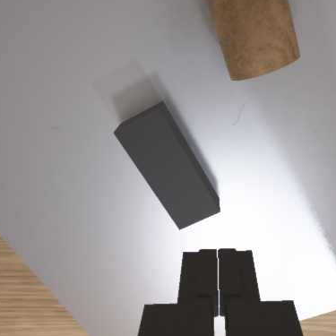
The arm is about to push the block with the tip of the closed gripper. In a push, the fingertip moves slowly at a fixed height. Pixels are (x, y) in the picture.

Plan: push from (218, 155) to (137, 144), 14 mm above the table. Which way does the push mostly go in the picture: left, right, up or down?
left

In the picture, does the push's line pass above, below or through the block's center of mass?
Above it

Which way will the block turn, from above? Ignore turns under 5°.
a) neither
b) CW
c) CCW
c
